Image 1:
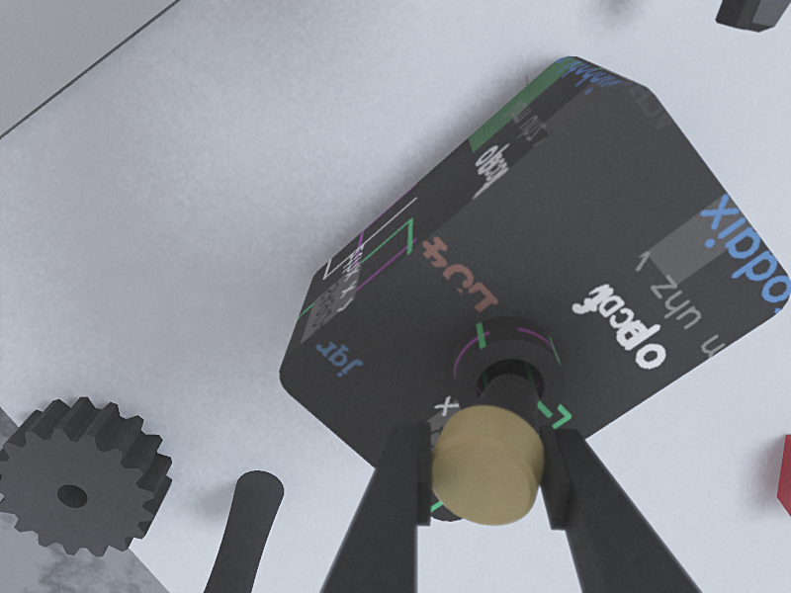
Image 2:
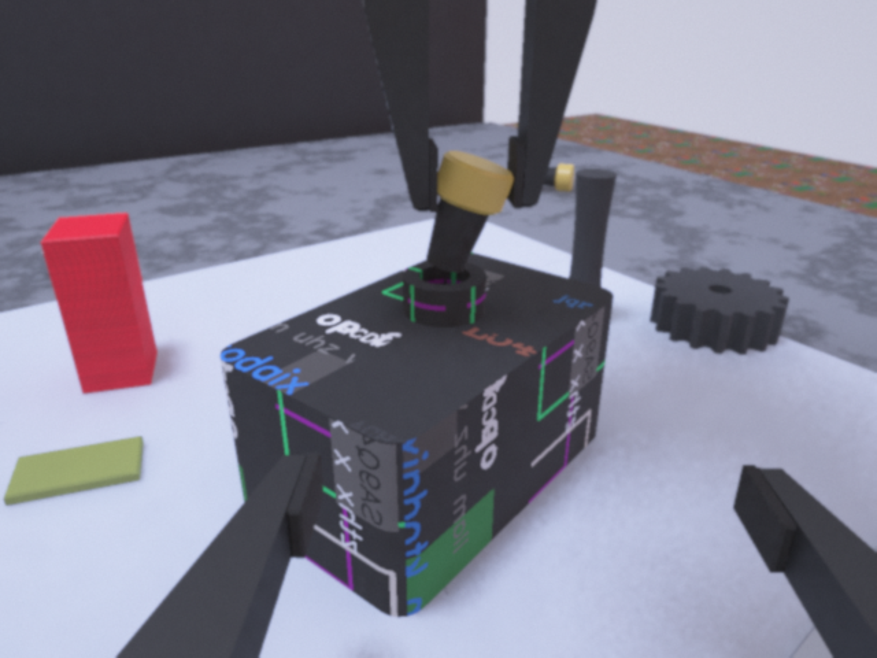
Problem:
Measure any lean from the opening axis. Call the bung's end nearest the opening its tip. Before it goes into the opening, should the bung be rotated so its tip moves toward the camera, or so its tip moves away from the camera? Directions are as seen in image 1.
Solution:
It should be rotated so its tip moves toward the camera.
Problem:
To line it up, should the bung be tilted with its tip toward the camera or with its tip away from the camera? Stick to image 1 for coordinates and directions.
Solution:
Tilt it 6° with its tip toward the camera.
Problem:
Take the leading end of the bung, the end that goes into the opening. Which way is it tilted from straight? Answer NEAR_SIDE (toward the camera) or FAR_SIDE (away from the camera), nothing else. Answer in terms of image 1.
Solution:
FAR_SIDE
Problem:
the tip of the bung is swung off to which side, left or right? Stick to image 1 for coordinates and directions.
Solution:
right
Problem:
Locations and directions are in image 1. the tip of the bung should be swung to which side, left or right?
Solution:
left
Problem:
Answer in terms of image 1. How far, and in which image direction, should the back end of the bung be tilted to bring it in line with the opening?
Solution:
18° to the right
